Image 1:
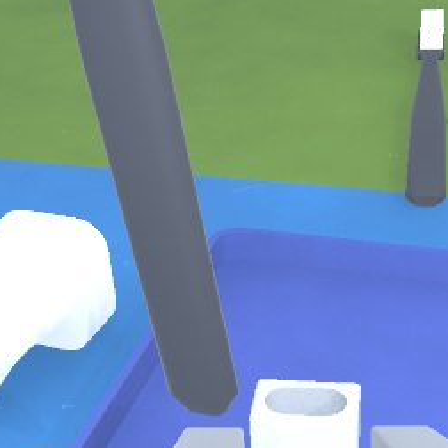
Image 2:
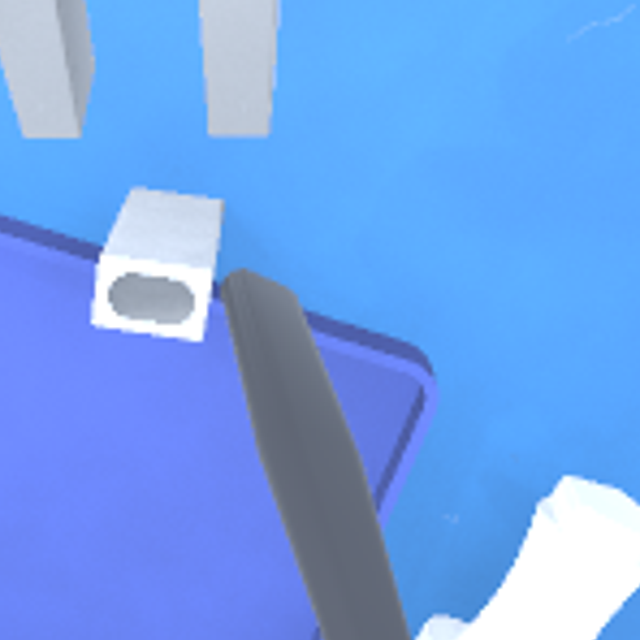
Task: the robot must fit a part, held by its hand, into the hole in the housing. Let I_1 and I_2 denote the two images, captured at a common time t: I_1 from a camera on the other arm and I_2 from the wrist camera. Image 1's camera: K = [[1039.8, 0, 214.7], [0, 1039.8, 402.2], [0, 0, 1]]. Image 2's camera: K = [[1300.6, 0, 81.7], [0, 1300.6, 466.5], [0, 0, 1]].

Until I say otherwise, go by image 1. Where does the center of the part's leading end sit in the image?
(207, 407)
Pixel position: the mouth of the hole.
(305, 401)
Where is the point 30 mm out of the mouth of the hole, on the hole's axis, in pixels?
(303, 251)
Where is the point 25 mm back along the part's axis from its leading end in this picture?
(178, 284)
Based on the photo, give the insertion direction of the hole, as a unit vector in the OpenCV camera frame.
[0.07, 0.78, 0.62]
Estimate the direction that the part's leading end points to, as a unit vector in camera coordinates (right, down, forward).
[0.18, 0.78, 0.59]
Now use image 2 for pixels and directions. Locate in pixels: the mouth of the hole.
(151, 299)
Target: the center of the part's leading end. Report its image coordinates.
(257, 289)
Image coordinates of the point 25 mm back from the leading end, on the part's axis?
(274, 345)
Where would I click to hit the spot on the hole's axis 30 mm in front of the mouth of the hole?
(132, 363)
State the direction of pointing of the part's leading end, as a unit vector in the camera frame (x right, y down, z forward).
[0.02, -0.44, 0.90]
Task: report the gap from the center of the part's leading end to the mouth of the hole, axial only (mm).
1.2 mm
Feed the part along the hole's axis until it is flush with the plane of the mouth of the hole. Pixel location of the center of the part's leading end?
(257, 287)
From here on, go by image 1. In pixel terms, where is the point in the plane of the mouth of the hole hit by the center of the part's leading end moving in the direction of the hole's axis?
(208, 412)
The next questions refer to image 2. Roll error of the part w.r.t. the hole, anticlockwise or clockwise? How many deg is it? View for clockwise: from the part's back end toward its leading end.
clockwise, 18.5°
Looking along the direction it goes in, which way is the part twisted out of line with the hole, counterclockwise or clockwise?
It's twisted 18.5° clockwise out of line.
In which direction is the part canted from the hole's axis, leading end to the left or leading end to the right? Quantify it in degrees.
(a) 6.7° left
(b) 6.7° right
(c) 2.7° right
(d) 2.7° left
a
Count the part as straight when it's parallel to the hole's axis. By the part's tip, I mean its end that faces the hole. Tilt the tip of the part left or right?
Right
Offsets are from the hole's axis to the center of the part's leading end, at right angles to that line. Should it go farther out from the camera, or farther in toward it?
Farther out from the camera, 4.9 mm.
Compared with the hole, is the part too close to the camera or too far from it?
Too close
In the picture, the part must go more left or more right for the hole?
More left
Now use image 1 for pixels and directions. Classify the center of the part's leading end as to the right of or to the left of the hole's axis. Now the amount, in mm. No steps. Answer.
left, 17.1 mm
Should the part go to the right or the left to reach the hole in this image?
The right
